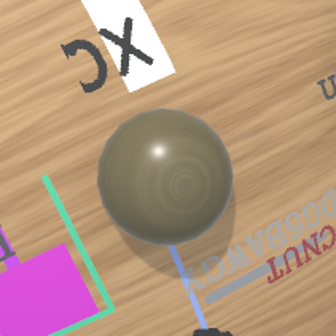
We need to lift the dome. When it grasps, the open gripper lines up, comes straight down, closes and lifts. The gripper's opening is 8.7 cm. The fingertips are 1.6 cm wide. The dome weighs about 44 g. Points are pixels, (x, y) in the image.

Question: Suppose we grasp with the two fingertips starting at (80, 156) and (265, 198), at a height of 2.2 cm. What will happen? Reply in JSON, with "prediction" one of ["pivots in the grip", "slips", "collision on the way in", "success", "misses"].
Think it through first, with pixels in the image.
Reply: Way in: clear.
The fingers overlap it by 1.1 cm from their tips.
They meet a corner or a slope.
That's too steep for friction to hold.
Answer: {"prediction": "slips"}
